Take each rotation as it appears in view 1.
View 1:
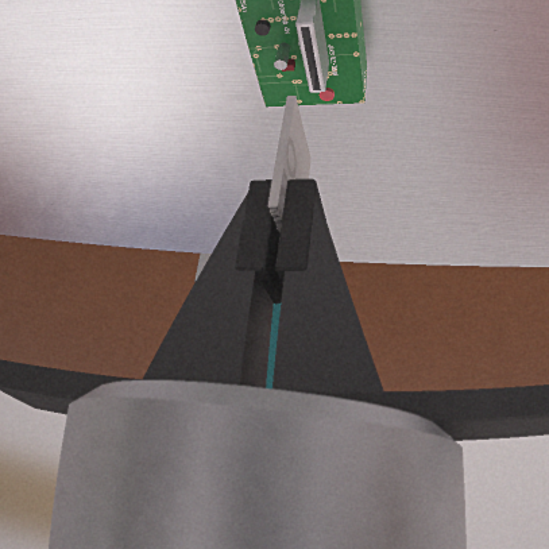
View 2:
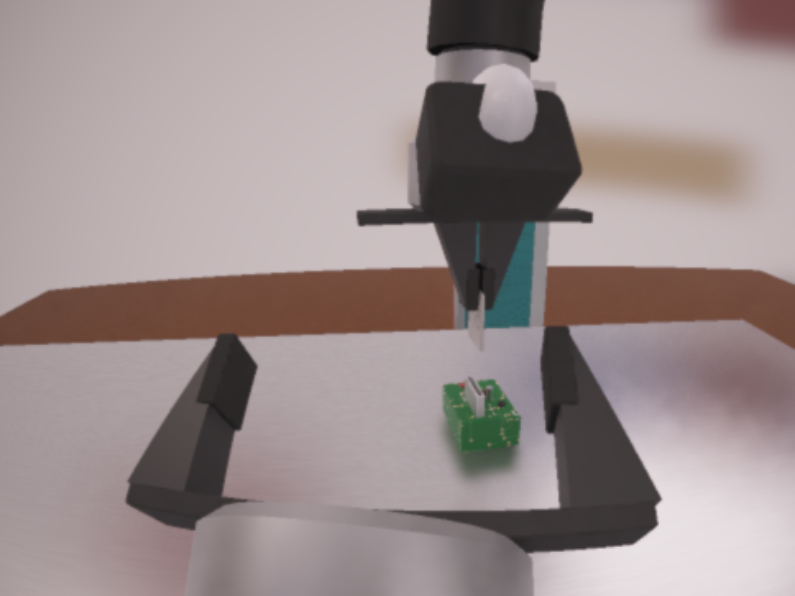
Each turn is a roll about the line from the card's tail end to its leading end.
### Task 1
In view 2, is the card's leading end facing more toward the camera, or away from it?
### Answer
Away
